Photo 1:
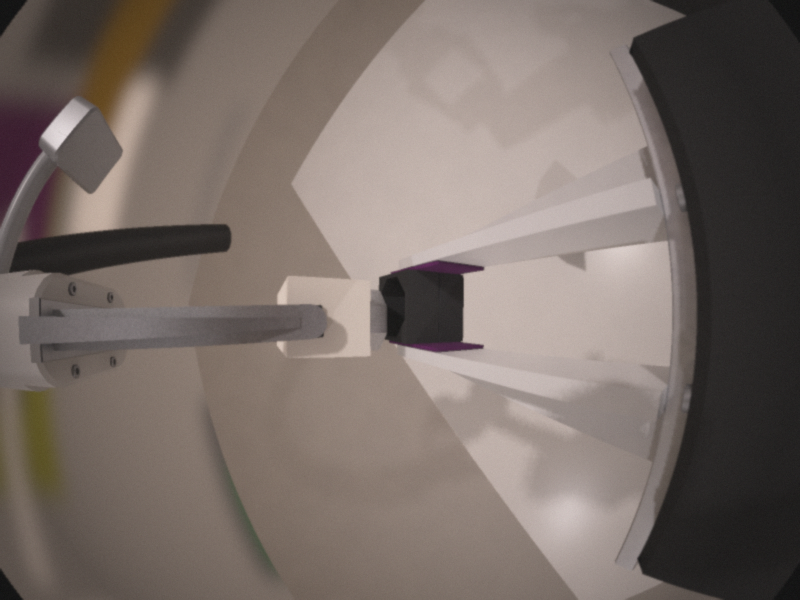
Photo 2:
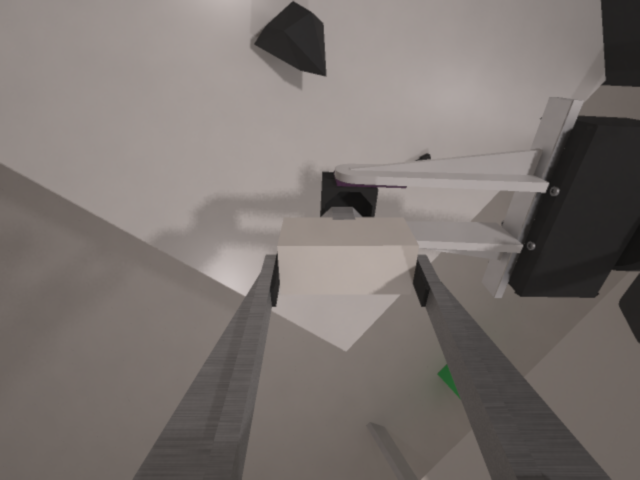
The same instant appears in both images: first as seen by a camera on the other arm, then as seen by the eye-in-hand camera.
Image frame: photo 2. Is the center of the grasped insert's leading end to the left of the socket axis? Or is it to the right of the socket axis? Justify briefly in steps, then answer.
Leading end at (341, 227), socket at (348, 214)
Gap along the axis ≈ 5.6 mm
Pushed straight in, it lands at (340, 223)
Its miss has a component of 9.2 px to the left
Scale that way ≈ 1.82 px/mm
Offset = 9.2 / 1.82 = 5.1 mm
Answer: Left
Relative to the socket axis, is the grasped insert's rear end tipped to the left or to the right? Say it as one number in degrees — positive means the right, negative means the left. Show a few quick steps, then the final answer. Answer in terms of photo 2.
Leading end at (341, 227)
30 mm back along its center line: (345, 257)
If it were straight, that would be at (345, 257)
The difference has a component of 0.0 px to the right
At about 2.19 px/mm, that's 0.0 / 2.19 = 0.0 mm
Its rear end leans asin(0.0 / 30) = 0° that way
Answer: 0
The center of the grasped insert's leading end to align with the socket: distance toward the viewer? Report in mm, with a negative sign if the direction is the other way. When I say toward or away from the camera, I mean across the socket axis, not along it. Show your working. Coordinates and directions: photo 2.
Photo 2: leading end at (341, 227), socket at (348, 214)
Photo 1: leading end at (375, 320), socket at (391, 307)
Let g be the gap along the axis, d the offset away from photo 2's camera, and s the offset to the right in photo 2
s ≈ -5.0 mm
In photo 2 it looks 6.6 mm out along the axis: 0.42 g + 0.91 d + 0.03 s = 6.6
In photo 1 it looks 6.6 mm out along the axis: 0.91 g - 0.11 d - 0.41 s = 6.6
Solving: g = 5.6 mm, d = 4.8 mm
Answer: 4.8
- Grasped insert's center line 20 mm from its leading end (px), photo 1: (331, 319)
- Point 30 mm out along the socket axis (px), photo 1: (323, 305)
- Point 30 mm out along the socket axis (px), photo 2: (353, 240)
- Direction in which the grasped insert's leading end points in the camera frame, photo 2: [0.00, -0.48, 0.87]
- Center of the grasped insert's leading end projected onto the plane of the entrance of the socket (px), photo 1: (387, 320)
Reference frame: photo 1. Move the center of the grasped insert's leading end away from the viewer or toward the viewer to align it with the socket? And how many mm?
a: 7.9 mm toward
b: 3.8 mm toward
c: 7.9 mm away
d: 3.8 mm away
b
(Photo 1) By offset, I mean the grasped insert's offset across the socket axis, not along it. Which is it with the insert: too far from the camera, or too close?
Too far from the camera, 3.8 mm.
